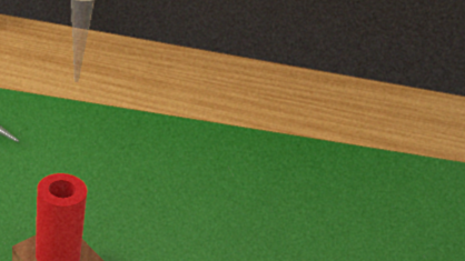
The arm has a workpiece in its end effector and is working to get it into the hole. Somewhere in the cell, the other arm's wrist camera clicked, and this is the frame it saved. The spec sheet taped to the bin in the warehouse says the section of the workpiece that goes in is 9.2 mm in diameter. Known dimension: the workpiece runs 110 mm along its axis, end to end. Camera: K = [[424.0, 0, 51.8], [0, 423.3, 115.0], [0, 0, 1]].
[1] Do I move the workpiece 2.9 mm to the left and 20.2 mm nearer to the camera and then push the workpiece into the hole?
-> Yes. It's already straight, so go ahead.
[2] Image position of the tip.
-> (76, 81)
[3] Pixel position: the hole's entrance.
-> (62, 188)
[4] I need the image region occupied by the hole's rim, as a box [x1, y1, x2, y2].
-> [48, 180, 75, 197]
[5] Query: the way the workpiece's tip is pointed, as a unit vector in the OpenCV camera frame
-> [-0.04, 0.86, 0.50]
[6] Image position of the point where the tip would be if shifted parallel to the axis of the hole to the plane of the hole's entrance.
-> (70, 162)
